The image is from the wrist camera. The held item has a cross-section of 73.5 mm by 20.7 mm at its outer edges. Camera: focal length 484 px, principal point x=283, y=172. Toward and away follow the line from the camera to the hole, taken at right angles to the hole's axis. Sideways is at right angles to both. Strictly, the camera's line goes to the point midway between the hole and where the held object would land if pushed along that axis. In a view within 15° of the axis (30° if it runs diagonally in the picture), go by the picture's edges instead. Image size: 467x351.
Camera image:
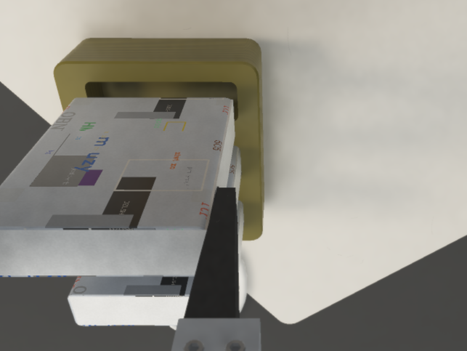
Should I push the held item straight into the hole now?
Yes. It's lined up and straight, so guide it straight in.
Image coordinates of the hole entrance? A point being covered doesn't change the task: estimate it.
x=163, y=102
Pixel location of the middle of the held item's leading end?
x=155, y=117
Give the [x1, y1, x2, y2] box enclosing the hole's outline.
[83, 81, 238, 121]
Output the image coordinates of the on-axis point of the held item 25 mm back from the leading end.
x=142, y=144
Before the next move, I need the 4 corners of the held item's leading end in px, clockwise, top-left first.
x=71, y=97, x=232, y=97, x=235, y=137, x=81, y=137
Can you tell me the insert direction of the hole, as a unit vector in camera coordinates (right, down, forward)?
[-0.01, -0.55, 0.84]
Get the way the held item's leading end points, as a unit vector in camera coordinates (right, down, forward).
[-0.01, -0.55, 0.84]
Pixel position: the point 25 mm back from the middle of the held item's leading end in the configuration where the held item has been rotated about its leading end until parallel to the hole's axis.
x=142, y=144
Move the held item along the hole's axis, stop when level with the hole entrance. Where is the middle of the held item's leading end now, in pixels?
x=162, y=101
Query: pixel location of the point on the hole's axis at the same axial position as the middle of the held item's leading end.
x=155, y=118
